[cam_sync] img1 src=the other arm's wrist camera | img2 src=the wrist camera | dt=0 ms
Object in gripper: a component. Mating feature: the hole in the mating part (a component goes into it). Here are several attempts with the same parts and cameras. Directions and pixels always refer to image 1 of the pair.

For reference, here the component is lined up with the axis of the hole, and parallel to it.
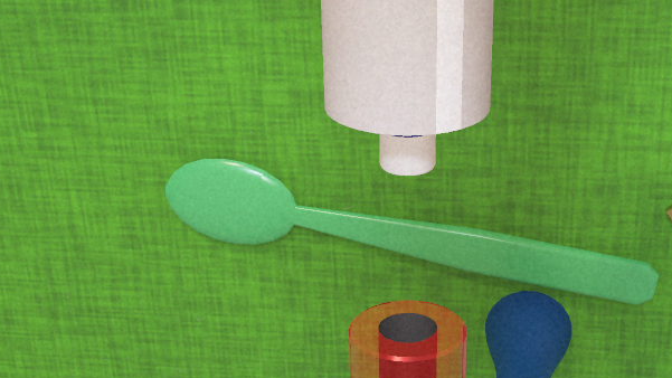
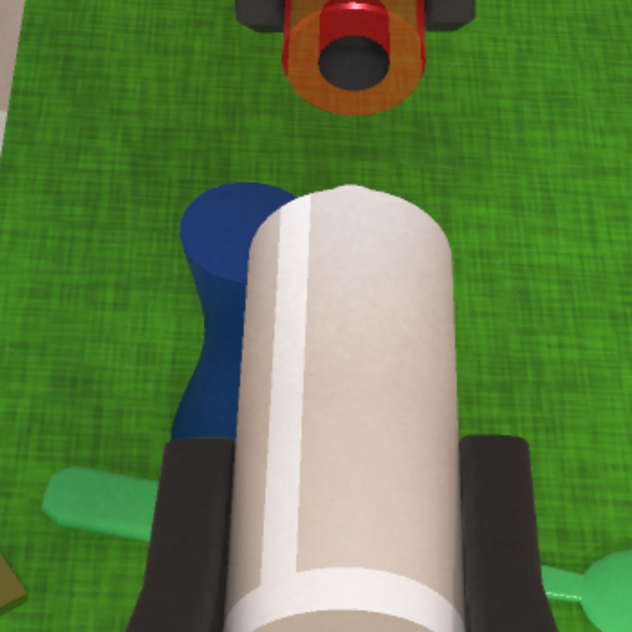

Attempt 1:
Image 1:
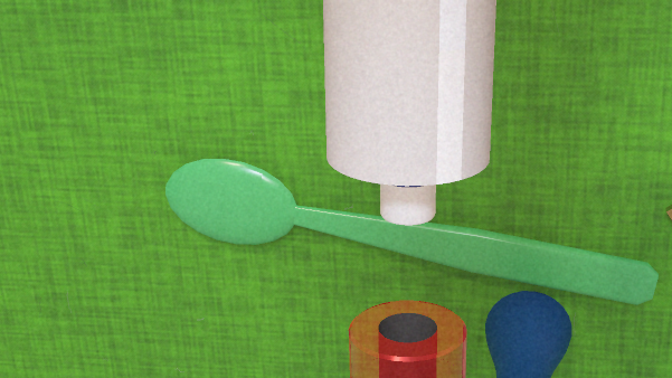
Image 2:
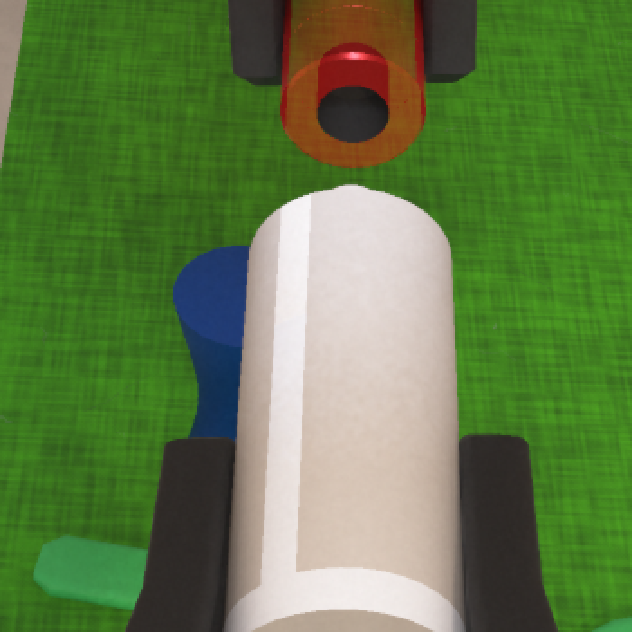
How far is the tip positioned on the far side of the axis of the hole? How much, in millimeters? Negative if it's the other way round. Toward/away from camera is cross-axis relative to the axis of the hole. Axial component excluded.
-1

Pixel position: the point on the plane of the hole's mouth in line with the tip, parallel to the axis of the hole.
[407, 332]

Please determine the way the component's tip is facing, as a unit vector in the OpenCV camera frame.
[-0.02, 0.89, 0.45]
